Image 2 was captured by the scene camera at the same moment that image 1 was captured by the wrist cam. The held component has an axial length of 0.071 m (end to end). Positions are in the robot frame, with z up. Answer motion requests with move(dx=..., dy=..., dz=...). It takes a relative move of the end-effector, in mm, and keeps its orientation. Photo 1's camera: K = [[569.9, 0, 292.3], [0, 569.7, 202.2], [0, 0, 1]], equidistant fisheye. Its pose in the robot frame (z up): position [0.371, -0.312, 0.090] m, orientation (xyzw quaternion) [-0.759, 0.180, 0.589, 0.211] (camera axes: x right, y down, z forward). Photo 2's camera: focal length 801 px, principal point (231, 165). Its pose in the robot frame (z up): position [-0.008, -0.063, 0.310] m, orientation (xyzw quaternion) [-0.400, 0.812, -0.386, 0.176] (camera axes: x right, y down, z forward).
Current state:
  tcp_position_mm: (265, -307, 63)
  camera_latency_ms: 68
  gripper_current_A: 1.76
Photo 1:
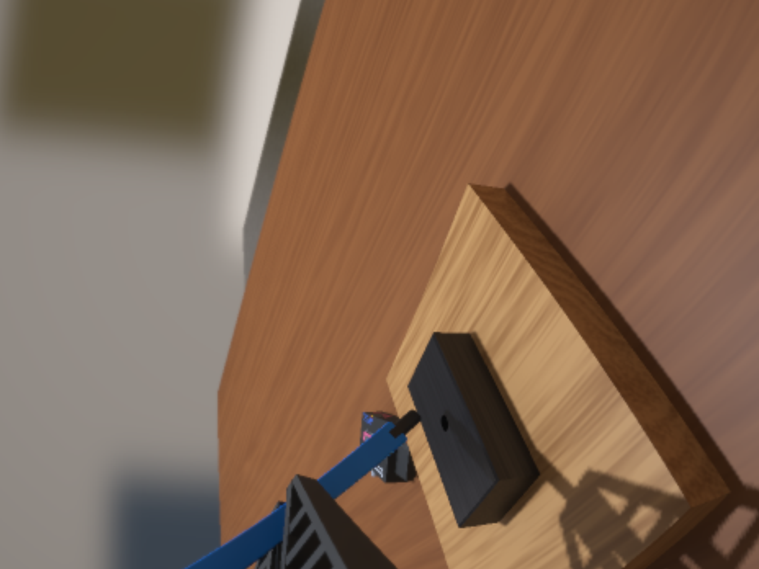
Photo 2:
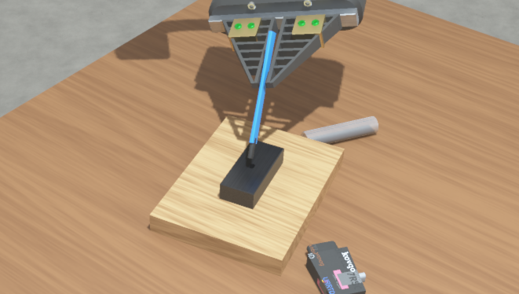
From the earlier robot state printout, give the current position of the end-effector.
(265, -307, 63)
